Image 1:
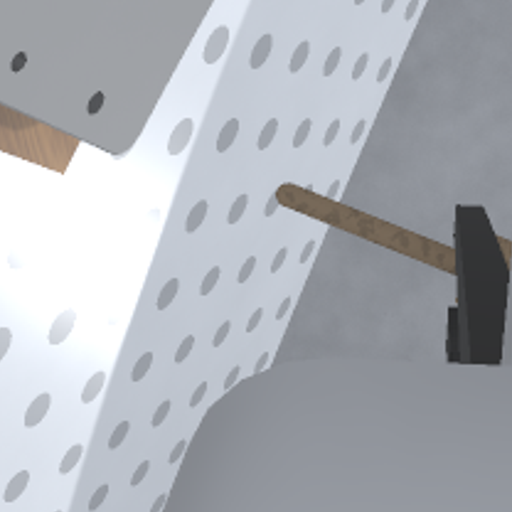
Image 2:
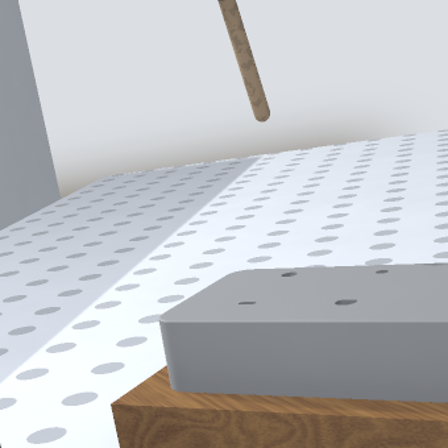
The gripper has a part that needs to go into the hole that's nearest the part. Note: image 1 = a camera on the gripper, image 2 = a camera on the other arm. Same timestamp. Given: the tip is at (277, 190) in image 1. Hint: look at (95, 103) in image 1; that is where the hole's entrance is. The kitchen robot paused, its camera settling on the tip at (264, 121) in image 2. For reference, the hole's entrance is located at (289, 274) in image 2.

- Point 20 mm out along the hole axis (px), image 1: (169, 142)
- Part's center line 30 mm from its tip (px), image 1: (422, 249)
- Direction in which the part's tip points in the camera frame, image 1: [-0.93, -0.37, 0.04]
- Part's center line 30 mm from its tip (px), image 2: (230, 11)
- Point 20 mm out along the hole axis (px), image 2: (281, 208)
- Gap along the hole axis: 44.9 mm
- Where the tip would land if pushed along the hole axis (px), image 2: (283, 275)
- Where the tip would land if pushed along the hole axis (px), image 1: (102, 98)
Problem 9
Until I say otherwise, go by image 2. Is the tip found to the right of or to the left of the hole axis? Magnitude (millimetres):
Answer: Left, 1.9 mm
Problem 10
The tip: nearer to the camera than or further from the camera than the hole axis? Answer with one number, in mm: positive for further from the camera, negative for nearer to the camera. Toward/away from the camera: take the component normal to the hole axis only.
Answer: -0.8
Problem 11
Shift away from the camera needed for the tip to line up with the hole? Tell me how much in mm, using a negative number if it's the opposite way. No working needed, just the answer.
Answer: 0.8
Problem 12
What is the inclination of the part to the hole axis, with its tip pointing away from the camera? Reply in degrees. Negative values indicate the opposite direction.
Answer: 1
